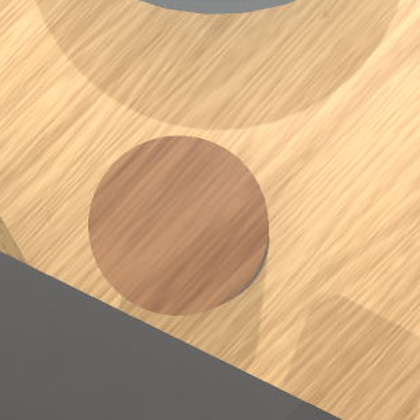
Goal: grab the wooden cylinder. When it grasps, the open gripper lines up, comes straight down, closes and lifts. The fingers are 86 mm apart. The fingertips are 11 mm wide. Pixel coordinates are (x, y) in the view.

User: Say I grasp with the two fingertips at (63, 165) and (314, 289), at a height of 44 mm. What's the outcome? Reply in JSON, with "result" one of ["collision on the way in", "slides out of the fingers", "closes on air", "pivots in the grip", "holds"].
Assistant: {"result": "holds"}
